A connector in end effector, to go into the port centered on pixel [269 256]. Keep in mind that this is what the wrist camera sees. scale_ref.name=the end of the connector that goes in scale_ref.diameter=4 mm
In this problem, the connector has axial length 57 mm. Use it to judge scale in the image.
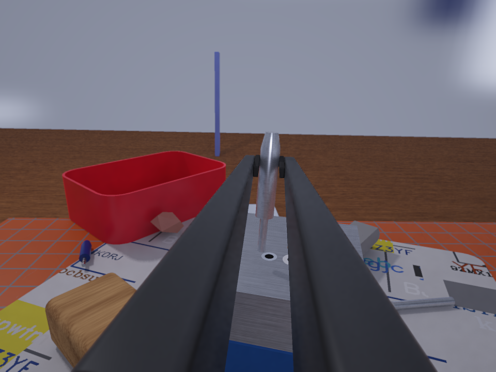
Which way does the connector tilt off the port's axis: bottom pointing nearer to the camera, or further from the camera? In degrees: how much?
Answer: 3.9° nearer

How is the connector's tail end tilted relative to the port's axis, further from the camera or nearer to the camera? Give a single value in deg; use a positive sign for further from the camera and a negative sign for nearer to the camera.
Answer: 3.9

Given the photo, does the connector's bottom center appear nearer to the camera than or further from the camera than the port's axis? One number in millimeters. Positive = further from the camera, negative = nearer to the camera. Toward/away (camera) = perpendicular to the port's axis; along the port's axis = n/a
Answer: -8.8

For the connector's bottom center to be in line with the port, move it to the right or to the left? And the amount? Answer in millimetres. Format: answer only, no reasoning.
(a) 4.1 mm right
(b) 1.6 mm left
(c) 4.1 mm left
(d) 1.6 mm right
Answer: a

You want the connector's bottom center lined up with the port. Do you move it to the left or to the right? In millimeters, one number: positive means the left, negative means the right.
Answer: -4.1
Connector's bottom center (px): (261, 251)
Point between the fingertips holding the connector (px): (269, 159)
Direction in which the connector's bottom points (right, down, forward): [-0.07, 0.96, 0.27]
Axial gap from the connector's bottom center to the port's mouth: 7.9 mm
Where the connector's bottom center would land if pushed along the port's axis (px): (260, 265)
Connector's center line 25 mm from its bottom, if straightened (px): (263, 202)
